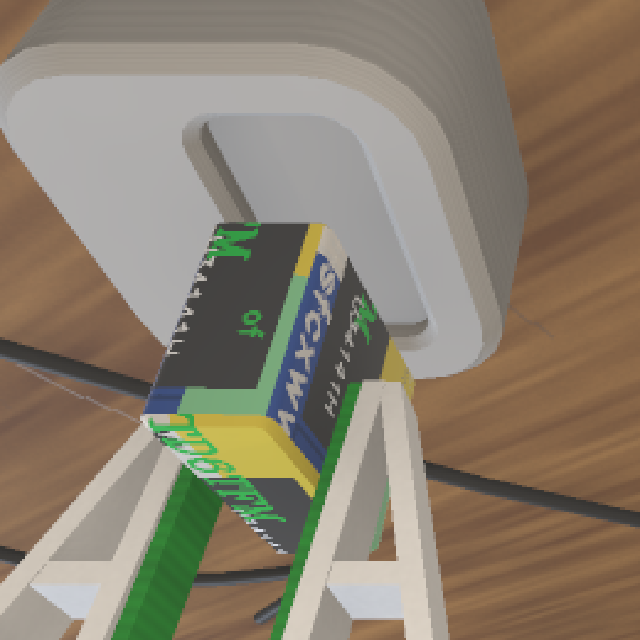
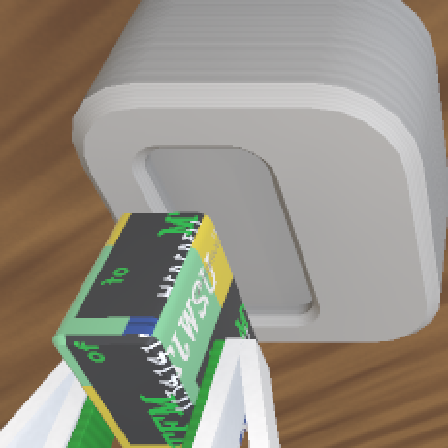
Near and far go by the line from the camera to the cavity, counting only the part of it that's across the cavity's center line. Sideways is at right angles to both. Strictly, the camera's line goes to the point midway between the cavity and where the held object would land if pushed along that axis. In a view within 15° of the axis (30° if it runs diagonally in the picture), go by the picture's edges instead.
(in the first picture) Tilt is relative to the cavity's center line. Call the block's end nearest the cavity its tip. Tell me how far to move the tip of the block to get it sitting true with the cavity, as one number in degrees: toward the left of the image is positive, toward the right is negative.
-2°

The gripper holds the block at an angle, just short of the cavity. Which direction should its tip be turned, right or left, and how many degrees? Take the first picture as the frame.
Right, 2 degrees

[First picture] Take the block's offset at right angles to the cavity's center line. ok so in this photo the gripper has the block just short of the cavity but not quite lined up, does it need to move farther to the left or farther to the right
farther to the left

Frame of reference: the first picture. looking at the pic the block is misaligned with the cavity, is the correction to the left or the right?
to the left

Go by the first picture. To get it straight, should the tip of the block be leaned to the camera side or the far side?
Lean it 5° to the far side.

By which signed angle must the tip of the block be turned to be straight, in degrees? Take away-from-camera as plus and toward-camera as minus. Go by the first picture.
+5°

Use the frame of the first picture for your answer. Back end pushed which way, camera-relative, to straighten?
Toward the camera.
